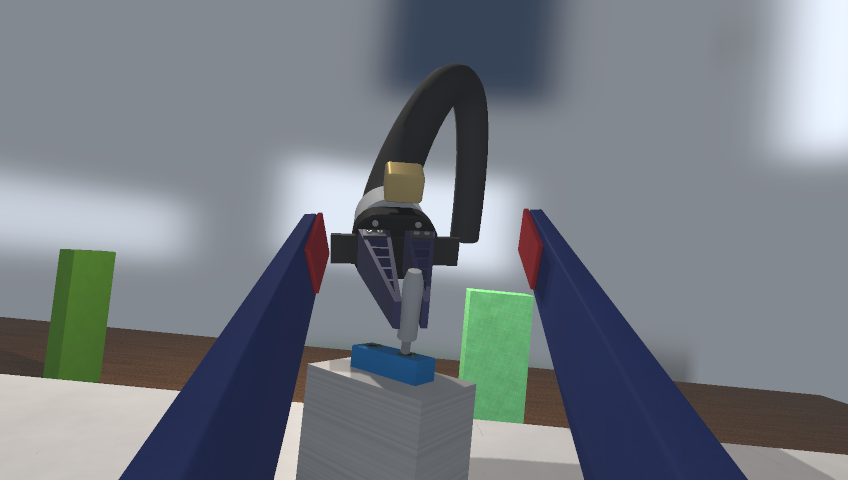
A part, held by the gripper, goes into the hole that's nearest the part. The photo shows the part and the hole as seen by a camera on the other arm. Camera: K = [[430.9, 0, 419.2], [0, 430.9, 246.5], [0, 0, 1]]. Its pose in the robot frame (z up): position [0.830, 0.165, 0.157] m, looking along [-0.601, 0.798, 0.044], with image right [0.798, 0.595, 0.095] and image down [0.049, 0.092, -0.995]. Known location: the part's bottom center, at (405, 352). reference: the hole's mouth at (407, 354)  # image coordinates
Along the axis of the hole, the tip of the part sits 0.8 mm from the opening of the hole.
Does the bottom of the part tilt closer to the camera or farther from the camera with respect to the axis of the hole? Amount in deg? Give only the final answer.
farther, 21°
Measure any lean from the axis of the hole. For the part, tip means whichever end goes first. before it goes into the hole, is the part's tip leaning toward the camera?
no
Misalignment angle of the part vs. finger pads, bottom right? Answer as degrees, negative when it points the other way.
-2
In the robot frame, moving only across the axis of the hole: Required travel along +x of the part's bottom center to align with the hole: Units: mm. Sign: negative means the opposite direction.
+1
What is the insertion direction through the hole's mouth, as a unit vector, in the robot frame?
[0.00, 0.00, -1.00]
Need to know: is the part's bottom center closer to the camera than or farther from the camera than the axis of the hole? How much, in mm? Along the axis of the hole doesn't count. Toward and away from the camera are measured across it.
Unclear from this view: probably between 2 mm closer and 10 mm farther. I'd look again from closer, or from another side.
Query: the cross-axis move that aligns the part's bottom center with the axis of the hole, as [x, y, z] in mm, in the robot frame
[1.1, 0.7, 0.0]
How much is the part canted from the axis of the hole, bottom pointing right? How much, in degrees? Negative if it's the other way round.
-1
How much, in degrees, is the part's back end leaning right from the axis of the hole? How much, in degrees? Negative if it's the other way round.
+1
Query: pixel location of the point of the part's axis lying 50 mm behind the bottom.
(414, 275)
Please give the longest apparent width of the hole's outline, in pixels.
10 px
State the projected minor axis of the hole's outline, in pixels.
2 px
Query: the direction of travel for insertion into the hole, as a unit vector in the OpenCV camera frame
[-0.09, 0.99, -0.04]
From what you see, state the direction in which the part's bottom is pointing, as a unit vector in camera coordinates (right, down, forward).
[-0.11, 0.94, 0.32]
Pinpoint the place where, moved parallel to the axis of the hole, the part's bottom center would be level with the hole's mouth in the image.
(405, 354)
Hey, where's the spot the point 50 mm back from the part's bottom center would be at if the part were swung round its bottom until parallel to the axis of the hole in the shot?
(413, 269)
